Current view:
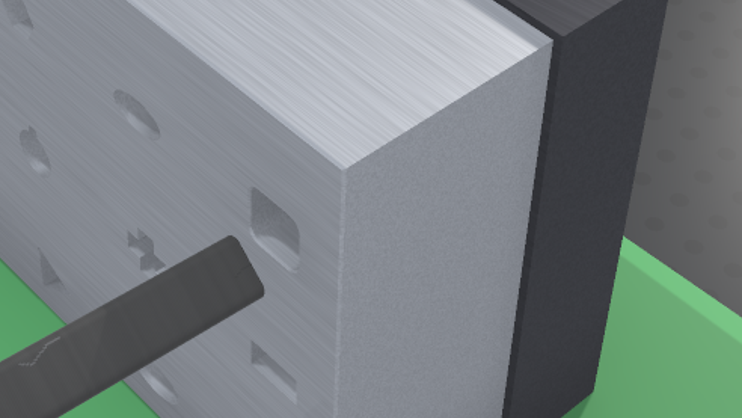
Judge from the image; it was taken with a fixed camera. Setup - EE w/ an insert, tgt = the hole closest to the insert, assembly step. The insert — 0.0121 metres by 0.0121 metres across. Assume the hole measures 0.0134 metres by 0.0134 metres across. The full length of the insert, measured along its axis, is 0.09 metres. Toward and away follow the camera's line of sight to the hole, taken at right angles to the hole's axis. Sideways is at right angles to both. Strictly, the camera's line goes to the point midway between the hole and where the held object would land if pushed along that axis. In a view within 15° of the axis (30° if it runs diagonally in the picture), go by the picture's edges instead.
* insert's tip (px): (237, 270)
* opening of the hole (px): (273, 230)
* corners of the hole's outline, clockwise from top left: (248, 183), (298, 224), (297, 276), (249, 235)
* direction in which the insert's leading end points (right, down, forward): [0.73, -0.36, 0.58]
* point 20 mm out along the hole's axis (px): (184, 285)
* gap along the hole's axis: 10.9 mm
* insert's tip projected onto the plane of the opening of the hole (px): (284, 240)
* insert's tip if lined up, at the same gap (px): (226, 259)
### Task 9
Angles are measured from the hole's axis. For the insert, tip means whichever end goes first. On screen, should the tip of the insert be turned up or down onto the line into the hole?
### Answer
up
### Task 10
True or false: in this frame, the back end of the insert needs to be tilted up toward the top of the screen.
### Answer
False
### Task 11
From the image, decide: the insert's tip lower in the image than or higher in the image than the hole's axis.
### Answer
lower
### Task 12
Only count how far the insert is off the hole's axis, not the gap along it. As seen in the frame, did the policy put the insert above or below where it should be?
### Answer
Below
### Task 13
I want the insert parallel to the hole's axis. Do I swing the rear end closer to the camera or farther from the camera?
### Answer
farther
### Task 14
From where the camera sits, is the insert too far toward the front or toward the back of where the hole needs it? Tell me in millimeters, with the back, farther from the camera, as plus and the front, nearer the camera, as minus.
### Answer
-1.6 mm
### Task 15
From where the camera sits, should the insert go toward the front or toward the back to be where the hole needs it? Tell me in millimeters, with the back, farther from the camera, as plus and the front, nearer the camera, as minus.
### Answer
+1.6 mm
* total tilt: 4 degrees
